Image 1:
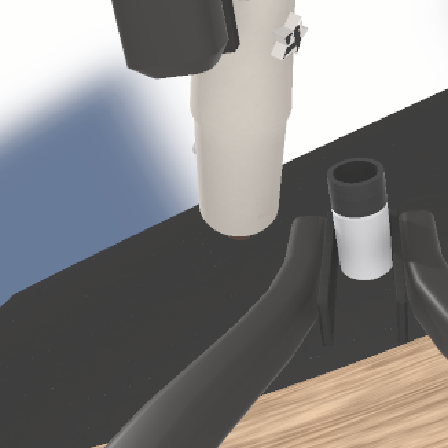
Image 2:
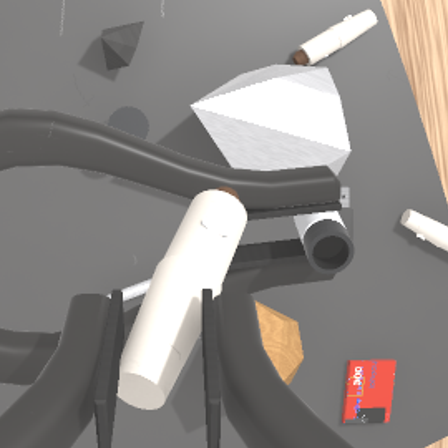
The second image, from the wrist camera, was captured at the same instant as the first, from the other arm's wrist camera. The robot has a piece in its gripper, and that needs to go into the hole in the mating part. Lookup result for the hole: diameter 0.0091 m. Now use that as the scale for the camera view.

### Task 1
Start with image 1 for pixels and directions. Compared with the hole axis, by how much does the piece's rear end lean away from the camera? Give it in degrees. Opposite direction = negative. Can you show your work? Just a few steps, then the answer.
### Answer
If it were straight, the piece would be seen about 58° from end-on
It's seen about 35° from end-on
Its rear end leans 58 - 35 = 23° nearer to the camera, so its leading end points further from the camera
Final answer: -23
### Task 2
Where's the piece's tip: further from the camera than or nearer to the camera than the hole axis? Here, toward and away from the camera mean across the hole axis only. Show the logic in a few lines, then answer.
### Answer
Image 1: leading end at [238, 226], hole at [355, 171]
Image 2: leading end at [226, 196], hole at [330, 253]
Let g be the gap along the axis, d the offset away from image 1's camera, and s the offset to the right in image 1
s ≈ -22.6 mm
In image 1 it looks -6.7 mm out along the axis: 0.88 g + 0.48 d + 0.05 s = -6.7
In image 2 it looks -16.5 mm across the axis (right is positive): 0.98 d - 0.19 s = -16.5
Solving: g = 5.2 mm, d = -21.2 mm
Final answer: nearer
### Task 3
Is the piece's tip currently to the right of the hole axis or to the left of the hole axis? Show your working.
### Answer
Leading end at [238, 226], hole at [355, 171]
Gap along the axis ≈ 5.2 mm
Pushed straight in, it lands at [245, 251]
Its miss has a component of 122.2 px to the left
Scale that way ≈ 5.41 px/mm
Offset = 122.2 / 5.41 = 22.6 mm
Final answer: left
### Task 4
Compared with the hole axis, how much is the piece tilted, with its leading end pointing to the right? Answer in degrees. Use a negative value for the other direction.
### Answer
-11
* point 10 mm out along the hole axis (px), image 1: [349, 126]
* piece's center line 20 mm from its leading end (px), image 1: [239, 144]
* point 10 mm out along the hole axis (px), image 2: [338, 272]
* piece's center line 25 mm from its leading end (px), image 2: [192, 271]
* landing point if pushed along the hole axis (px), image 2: [225, 188]
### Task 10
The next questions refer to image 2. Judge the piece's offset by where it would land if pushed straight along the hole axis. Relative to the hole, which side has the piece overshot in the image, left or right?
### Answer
Left
